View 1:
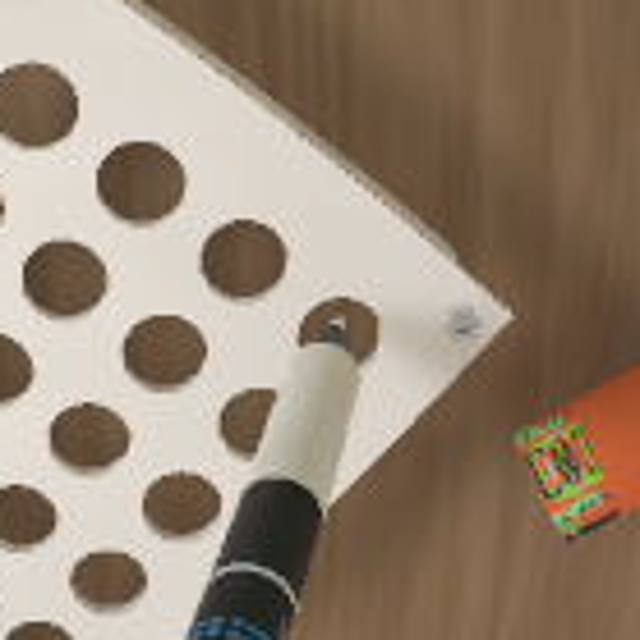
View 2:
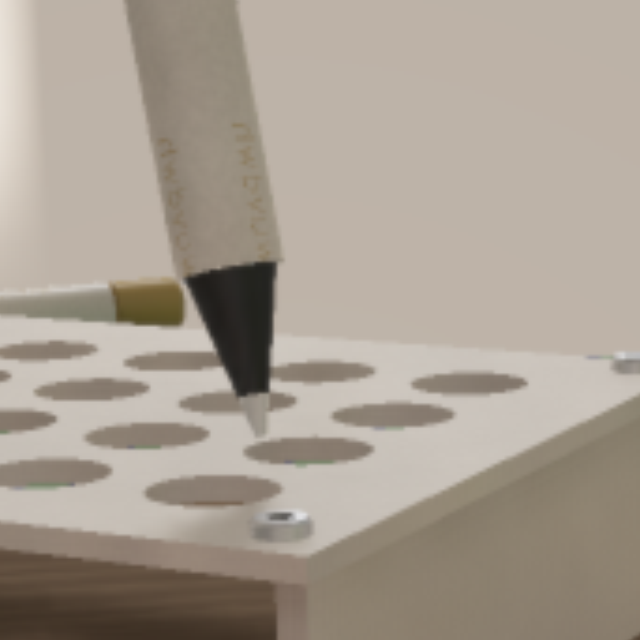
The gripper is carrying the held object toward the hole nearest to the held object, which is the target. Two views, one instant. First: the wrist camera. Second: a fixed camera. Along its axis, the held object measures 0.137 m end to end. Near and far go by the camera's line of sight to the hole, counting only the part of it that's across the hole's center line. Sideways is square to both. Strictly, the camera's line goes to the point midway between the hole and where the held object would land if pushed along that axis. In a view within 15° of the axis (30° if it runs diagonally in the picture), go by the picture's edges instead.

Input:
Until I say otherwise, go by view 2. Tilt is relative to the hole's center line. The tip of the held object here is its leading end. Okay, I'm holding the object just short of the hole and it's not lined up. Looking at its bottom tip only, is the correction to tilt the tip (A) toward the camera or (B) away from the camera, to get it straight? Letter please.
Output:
B

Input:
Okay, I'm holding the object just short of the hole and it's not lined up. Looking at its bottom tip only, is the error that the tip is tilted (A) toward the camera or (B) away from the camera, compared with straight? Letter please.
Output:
A

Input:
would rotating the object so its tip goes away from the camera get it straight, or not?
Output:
yes

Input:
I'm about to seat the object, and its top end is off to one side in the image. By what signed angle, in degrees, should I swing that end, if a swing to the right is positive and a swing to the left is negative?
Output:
9°

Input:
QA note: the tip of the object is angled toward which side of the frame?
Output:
Right

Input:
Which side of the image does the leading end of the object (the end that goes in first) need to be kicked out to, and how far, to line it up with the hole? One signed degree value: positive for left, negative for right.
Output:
9°

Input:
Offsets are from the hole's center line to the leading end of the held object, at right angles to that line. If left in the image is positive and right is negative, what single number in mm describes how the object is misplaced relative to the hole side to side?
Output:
-4.5 mm

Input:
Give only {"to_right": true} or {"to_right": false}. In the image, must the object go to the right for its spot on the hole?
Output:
{"to_right": false}

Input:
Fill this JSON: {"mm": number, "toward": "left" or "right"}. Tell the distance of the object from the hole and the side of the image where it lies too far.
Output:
{"mm": 4.5, "toward": "right"}

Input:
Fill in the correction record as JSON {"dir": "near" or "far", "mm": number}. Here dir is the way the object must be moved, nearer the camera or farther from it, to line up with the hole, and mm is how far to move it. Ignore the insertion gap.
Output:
{"dir": "near", "mm": 1.5}

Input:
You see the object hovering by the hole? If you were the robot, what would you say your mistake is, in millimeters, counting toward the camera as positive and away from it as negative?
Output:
-1.5 mm

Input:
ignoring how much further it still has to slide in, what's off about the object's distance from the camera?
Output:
it's too far
